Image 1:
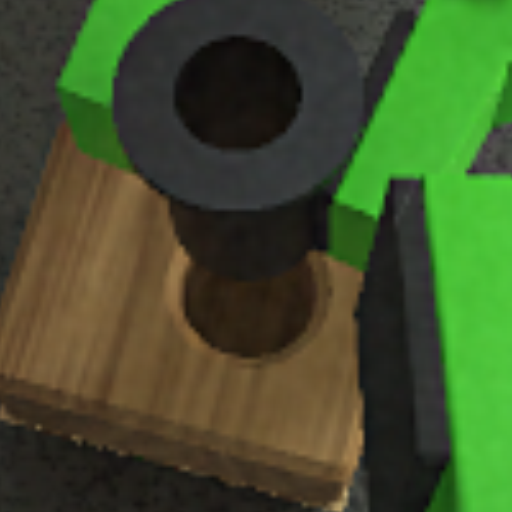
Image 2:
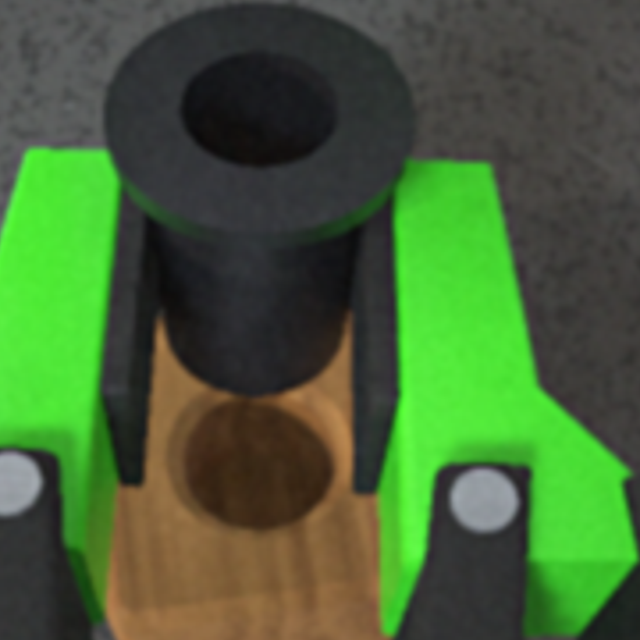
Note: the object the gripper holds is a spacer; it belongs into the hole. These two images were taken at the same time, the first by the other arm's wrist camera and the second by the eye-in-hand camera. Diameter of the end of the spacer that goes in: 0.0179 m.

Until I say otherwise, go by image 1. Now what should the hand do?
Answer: It's lined up and straight, so slide it straight in.
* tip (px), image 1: (248, 206)
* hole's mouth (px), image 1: (248, 287)
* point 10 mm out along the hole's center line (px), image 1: (249, 263)
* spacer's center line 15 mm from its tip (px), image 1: (243, 154)
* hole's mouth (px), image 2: (259, 453)
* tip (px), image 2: (254, 316)
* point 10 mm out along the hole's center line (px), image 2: (257, 412)
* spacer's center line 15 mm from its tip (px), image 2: (256, 222)
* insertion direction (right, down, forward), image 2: [0.03, 0.54, 0.84]
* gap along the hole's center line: 30 mm
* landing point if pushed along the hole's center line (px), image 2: (261, 454)
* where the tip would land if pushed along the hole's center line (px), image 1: (247, 285)
